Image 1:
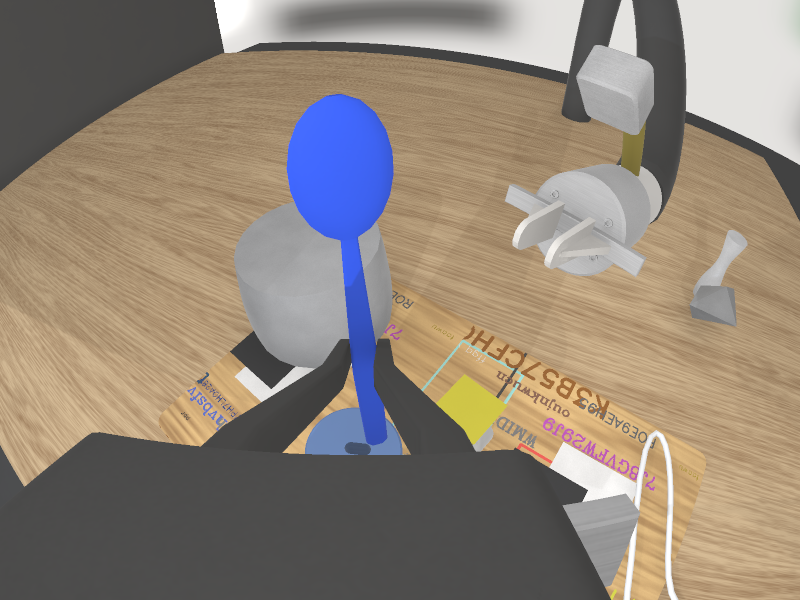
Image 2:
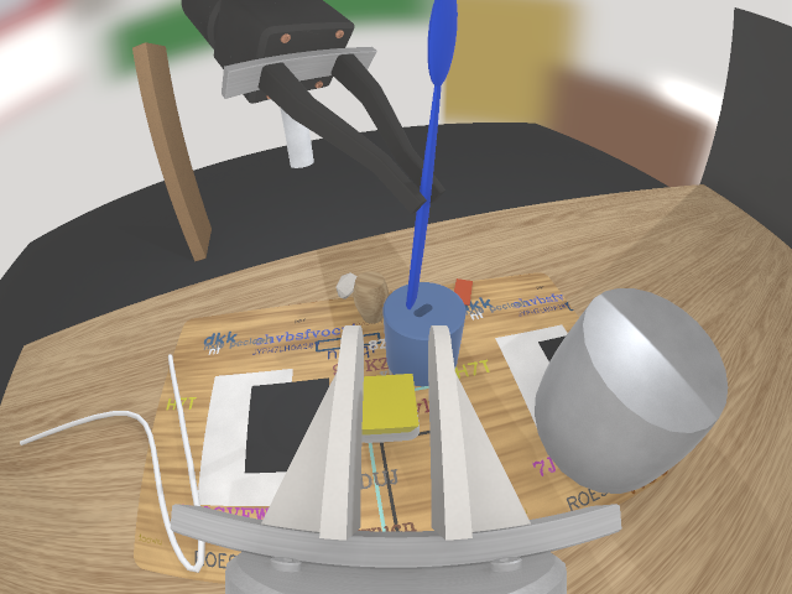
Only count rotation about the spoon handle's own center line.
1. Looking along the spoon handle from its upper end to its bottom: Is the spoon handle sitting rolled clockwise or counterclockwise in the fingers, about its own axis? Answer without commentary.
Counterclockwise
